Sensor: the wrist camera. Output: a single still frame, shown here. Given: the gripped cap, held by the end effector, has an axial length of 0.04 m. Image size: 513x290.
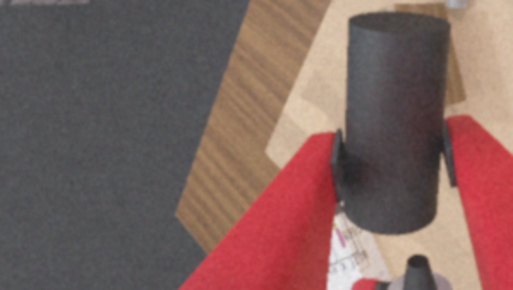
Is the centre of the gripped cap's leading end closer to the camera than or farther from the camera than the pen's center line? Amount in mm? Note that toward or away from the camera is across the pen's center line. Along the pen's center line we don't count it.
3.3 mm farther
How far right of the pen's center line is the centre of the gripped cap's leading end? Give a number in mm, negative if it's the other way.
-4.9
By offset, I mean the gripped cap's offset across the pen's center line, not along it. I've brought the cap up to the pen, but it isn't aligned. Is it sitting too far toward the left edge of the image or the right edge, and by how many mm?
The left edge, 4.9 mm
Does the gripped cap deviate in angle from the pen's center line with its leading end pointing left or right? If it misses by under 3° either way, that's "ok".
Left
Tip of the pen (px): (417, 260)
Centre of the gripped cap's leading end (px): (390, 208)
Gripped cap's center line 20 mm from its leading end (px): (394, 119)
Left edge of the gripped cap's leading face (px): (342, 207)
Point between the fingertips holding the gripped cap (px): (392, 139)
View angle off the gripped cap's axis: 58.4°
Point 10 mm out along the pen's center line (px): (414, 218)
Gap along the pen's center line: 10.8 mm
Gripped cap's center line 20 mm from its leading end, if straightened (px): (382, 119)
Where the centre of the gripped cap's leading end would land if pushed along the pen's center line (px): (394, 253)
